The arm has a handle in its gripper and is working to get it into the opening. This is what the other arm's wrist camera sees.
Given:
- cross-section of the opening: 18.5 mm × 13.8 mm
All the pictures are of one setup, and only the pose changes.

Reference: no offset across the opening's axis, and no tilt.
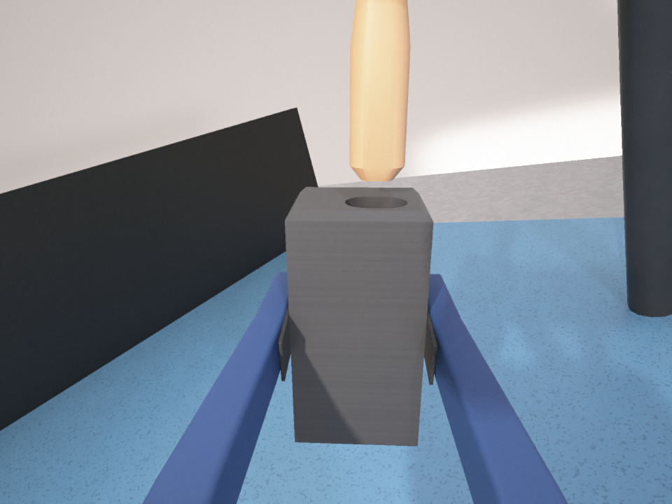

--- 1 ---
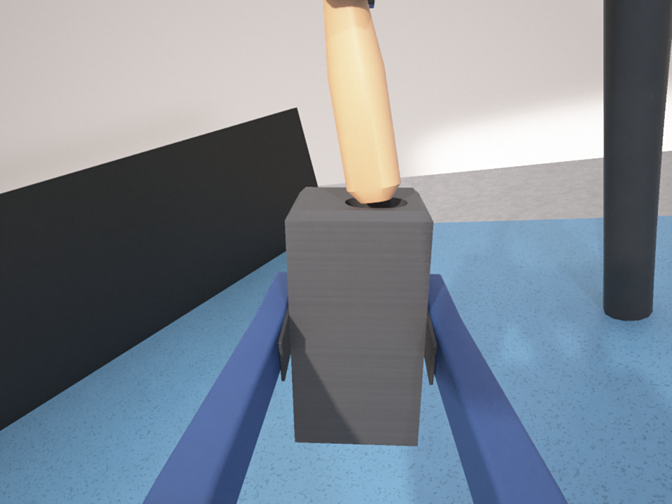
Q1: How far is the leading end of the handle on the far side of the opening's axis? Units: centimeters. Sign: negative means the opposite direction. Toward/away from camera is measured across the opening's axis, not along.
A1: -0.18
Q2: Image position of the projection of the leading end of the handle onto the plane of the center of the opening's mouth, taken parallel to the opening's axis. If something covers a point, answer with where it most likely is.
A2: (375, 203)

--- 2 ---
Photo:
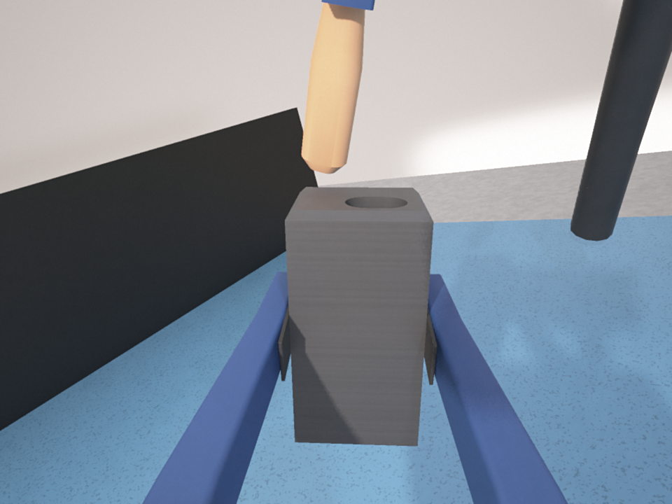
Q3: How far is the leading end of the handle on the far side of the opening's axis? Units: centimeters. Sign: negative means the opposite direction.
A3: 2.76
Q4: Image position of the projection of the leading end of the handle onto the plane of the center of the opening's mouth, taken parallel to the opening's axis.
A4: (323, 182)

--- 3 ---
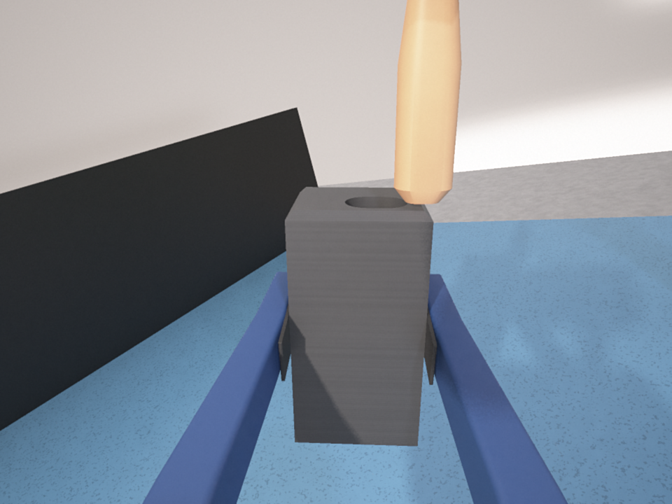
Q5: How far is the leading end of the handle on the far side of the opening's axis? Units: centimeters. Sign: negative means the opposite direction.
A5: -0.56
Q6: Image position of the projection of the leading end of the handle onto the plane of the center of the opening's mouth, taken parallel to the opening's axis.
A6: (421, 208)

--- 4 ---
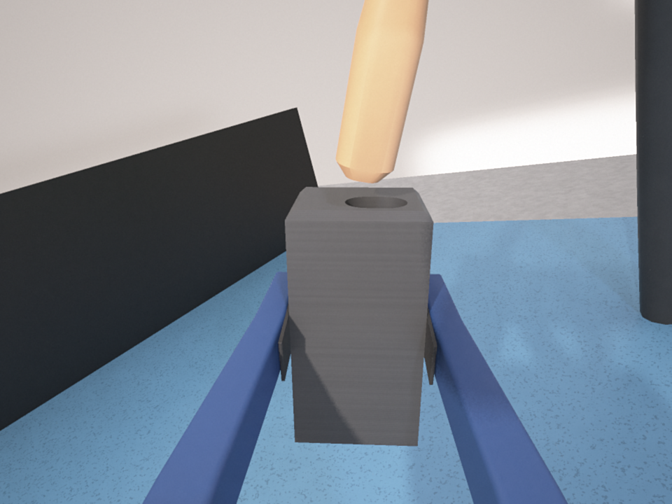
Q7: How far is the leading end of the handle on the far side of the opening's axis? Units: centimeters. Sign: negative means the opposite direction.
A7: -0.91
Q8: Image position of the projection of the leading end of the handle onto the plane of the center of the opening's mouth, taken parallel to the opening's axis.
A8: (361, 210)

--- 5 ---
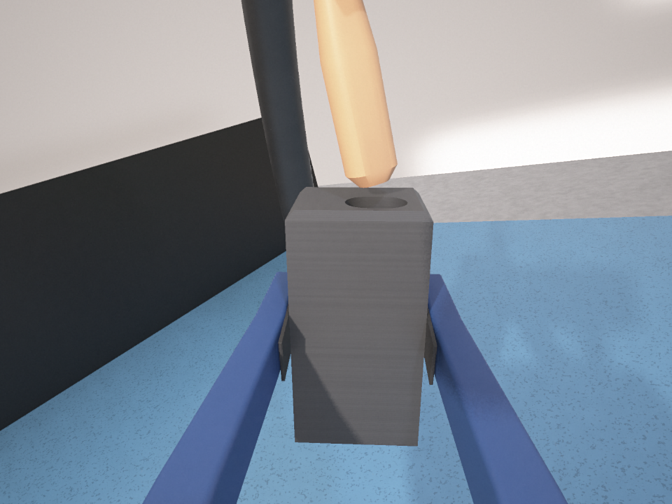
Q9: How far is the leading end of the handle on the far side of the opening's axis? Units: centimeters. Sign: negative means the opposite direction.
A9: 0.24
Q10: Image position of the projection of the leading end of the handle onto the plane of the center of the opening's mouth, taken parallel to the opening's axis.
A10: (373, 200)

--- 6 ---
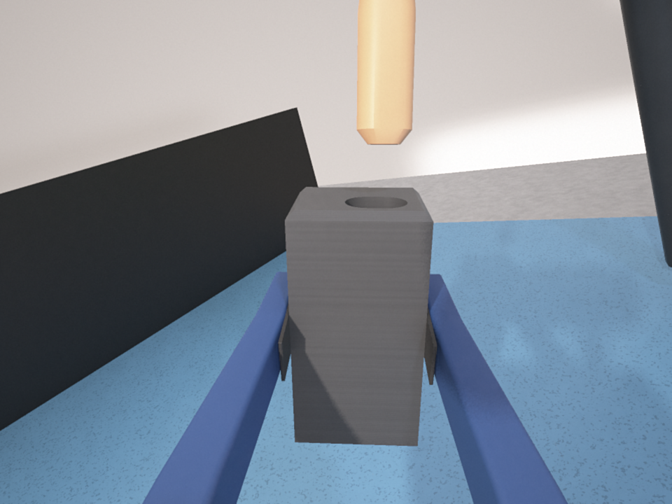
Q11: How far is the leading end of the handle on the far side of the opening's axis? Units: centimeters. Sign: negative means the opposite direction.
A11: 0.25
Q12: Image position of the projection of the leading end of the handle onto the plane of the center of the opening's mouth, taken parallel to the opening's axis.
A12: (382, 200)

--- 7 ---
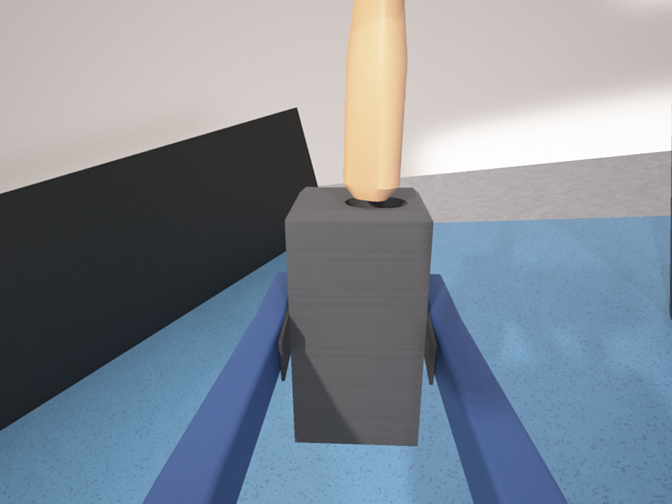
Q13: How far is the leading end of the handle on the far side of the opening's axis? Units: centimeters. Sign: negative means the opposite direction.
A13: -0.67
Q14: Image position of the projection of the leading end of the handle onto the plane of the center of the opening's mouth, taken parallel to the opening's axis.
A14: (370, 207)
